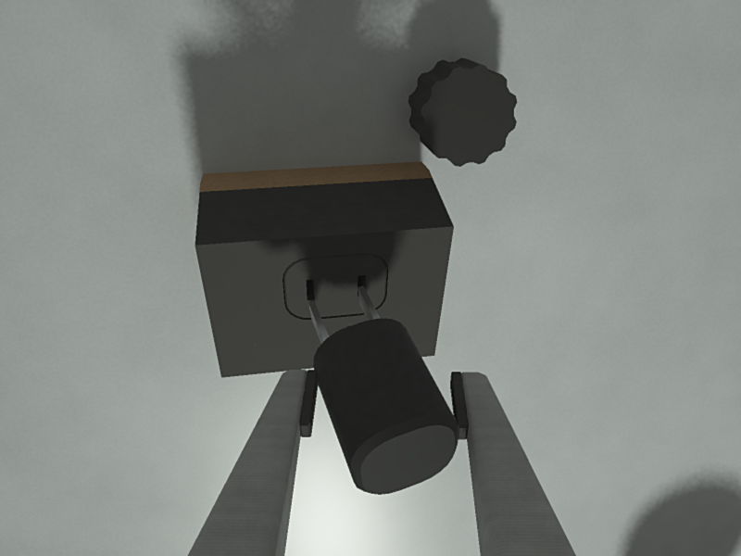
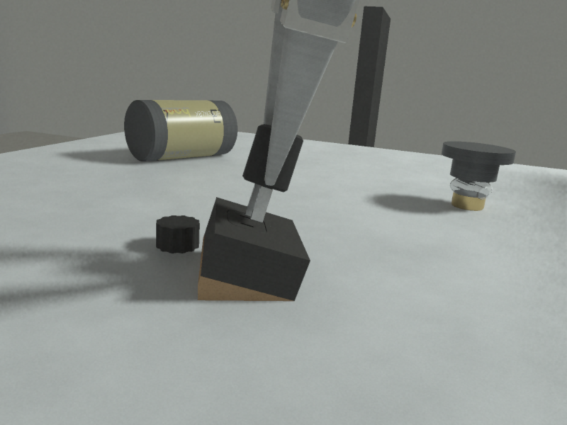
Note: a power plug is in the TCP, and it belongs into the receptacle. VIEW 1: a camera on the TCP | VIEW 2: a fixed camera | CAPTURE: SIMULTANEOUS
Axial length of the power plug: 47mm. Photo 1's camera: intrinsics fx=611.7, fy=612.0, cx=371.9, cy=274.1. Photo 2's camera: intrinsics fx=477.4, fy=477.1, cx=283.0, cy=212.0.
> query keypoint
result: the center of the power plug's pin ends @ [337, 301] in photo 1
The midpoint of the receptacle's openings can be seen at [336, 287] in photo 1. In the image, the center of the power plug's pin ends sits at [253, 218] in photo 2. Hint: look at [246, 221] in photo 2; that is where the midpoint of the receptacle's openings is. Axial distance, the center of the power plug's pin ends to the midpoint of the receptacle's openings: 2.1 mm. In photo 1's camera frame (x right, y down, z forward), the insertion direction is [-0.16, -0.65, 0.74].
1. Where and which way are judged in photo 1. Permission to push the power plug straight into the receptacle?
No. Swing the power plug's rear end 10° left, pivoting on its tip. Roll it 6° clockwise, as seen from its rear end. Move the power plug 3 mm towards the camera. Then guide it straight in.
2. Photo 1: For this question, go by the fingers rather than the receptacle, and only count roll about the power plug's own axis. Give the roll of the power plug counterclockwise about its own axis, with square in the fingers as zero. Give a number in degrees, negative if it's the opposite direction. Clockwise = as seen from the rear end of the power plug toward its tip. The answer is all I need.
4
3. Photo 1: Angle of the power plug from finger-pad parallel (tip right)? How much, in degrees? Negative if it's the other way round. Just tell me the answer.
-21
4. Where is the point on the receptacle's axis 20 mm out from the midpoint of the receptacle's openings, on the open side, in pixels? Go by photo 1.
[346, 347]
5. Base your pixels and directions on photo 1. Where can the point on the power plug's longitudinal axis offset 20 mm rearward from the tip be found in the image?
[363, 360]
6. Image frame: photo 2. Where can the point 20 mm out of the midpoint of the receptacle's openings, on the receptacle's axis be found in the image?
[259, 184]
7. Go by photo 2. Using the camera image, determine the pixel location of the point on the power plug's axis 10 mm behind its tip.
[259, 200]
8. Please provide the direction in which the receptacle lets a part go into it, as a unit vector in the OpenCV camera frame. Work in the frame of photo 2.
[-0.33, 0.91, 0.24]
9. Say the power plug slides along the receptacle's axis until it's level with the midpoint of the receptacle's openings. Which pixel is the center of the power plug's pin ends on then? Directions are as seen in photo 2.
[251, 222]
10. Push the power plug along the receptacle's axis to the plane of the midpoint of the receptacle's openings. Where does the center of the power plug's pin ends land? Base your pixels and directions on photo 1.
[336, 296]
